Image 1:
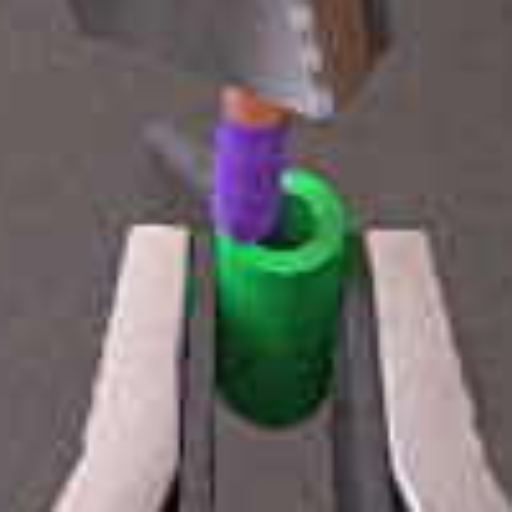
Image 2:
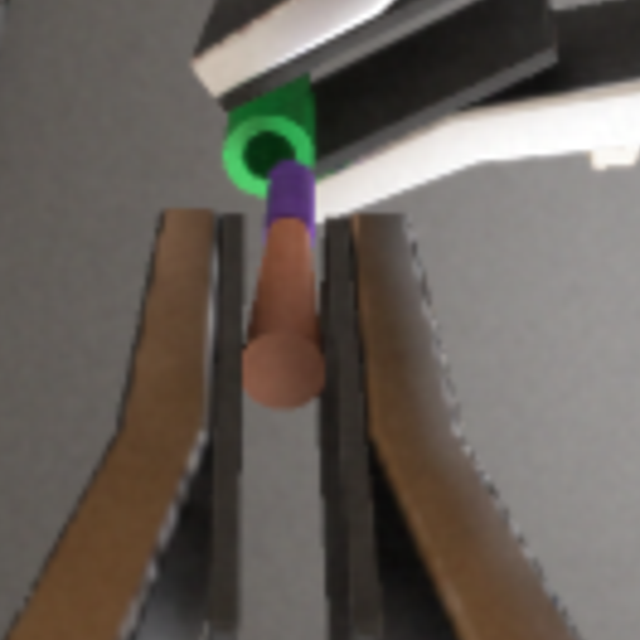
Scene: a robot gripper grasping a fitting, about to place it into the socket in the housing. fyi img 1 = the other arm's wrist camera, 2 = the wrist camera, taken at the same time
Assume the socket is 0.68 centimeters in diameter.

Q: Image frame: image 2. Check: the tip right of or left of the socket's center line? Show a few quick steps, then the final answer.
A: Tip at (291, 172), socket at (268, 156)
Gap along the axis ≈ 0.2 mm
Pushed straight in, it lands at (291, 171)
Its miss has a component of 23.6 px right
Scale that way ≈ 7.68 px/mm
Offset = 23.6 / 7.68 = 3.1 mm
Answer: right
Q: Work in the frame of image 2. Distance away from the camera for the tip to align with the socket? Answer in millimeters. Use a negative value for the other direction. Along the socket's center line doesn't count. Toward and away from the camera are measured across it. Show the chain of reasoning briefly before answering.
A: Image 2: tip at (291, 172), socket at (268, 156)
Image 1: tip at (243, 229), socket at (281, 219)
Let g be the gap along the axis, d the offset away from image 2's camera, and s the offset to the right in image 2
s ≈ 3.1 mm
In image 2 it looks 1.9 mm out along the axis: 0.48 g + 0.88 d - 0.02 s = 1.9
In image 1 it looks -3.4 mm across the axis (right is positive): -0.86 d - 0.51 s = -3.4
Solving: g = 0.2 mm, d = 2.1 mm
Answer: -2.1
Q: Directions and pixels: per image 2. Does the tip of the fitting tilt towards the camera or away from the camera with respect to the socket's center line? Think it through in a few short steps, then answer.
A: If it were straight, the fitting would be seen about 29° from end-on
It's seen about 27° from end-on
Its rear end leans 29 - 27 = 2° towards the camera, so its tip points away from the camera
Answer: away
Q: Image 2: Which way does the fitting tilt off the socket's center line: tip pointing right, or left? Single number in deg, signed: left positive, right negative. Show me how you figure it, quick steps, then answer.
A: Tip at (291, 172)
30 mm back along its center line: (285, 305)
If it were straight, that would be at (291, 315)
The difference has a component of 6.2 px left
At about 9.33 px/mm, that's 6.2 / 9.33 = 0.7 mm
Its rear end leans asin(0.7 / 30) = 1° that way, so its tip points right
Answer: -1
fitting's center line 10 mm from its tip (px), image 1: (251, 154)
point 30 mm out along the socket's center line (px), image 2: (263, 296)
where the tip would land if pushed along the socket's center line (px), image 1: (243, 231)
